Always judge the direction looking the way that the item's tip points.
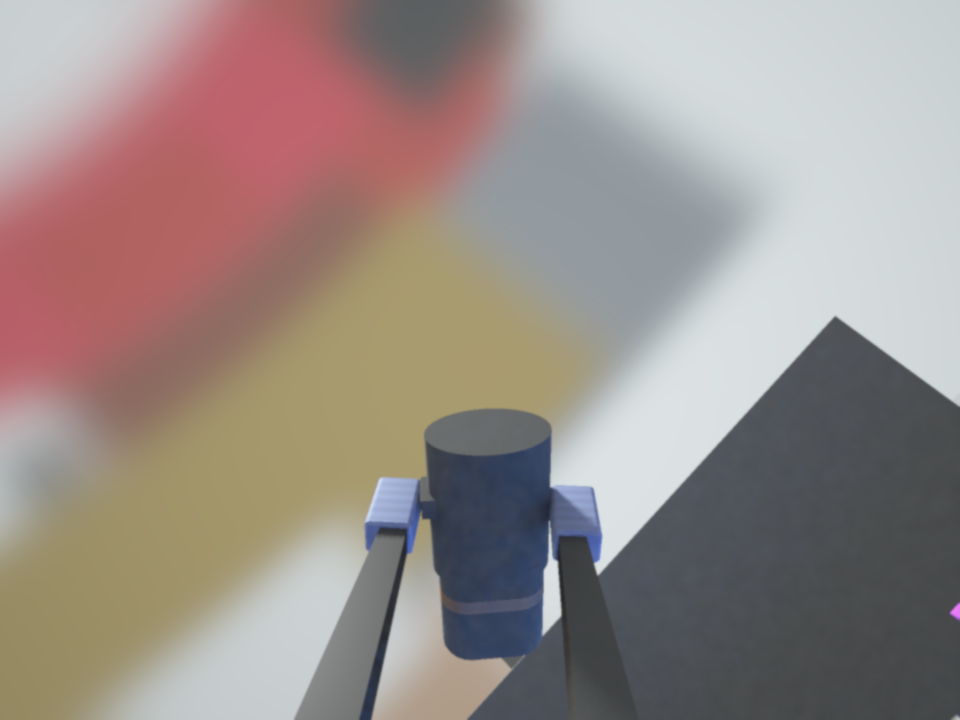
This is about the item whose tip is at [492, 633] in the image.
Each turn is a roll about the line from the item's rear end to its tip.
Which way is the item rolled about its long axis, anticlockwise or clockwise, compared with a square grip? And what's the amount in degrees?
8° anticlockwise
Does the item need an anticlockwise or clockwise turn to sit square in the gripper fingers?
clockwise
